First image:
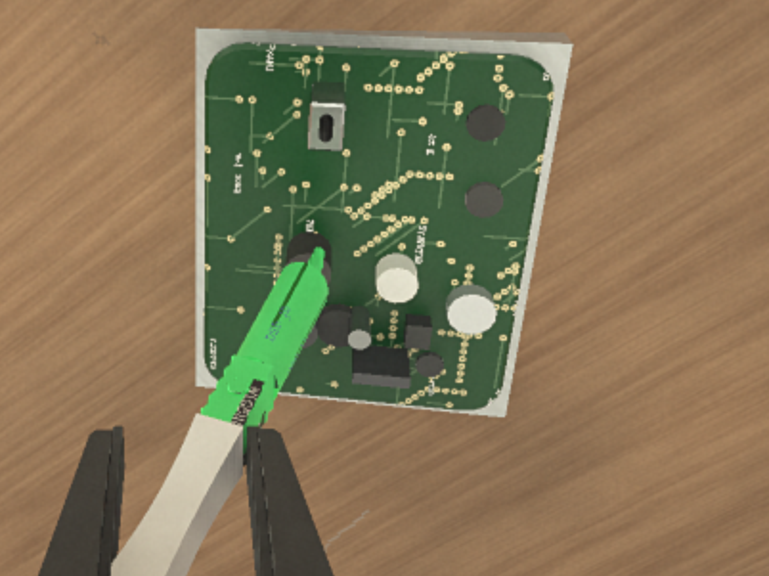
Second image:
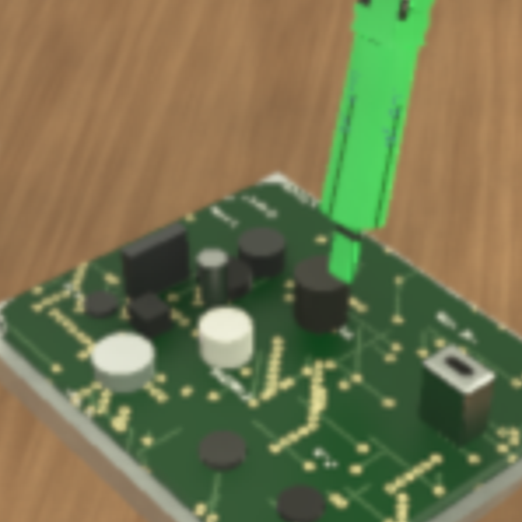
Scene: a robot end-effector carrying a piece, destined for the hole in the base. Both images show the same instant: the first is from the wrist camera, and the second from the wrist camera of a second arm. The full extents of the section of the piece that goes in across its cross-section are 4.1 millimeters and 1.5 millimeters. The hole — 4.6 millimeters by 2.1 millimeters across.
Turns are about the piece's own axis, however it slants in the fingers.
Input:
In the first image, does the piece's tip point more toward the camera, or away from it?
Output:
Away
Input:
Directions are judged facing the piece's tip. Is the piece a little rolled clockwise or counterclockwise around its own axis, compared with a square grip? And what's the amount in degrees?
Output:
Clockwise, 1°
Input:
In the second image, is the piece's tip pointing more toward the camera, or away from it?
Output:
Away
